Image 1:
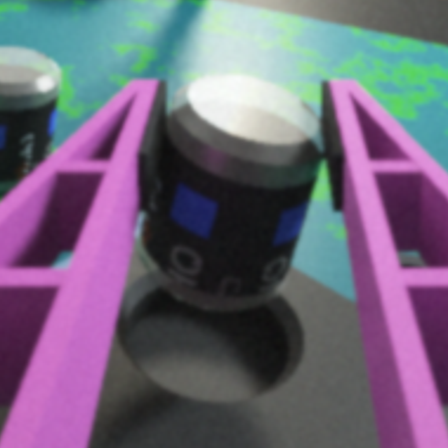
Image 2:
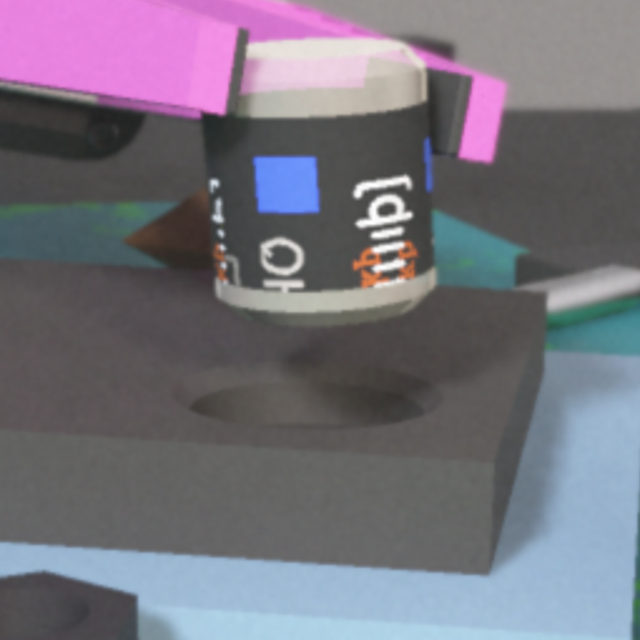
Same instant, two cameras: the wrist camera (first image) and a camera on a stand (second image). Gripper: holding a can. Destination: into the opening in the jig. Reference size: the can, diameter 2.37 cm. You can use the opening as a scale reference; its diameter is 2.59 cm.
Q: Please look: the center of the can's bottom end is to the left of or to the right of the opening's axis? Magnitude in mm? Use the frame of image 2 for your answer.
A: 2.0 mm right
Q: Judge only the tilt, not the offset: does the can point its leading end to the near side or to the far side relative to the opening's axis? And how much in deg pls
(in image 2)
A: 1 deg to the far side
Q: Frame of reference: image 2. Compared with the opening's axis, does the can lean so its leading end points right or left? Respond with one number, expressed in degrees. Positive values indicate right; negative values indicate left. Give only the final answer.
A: +4
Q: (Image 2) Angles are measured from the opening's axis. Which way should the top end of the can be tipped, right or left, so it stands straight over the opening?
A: It should be tipped right.
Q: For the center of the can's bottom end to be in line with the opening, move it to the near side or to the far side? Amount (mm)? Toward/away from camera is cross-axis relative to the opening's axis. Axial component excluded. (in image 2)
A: 0.2 mm to the near side
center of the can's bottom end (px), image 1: (209, 264)
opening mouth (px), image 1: (210, 323)
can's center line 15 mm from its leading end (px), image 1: (233, 179)
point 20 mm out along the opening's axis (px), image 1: (232, 211)
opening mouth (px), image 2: (308, 393)
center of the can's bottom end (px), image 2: (327, 304)
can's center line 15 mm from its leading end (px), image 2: (318, 166)
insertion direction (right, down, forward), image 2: [-0.05, 0.95, 0.32]
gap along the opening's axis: 10.0 mm
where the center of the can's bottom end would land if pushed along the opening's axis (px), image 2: (326, 392)
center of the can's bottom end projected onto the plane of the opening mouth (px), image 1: (199, 319)
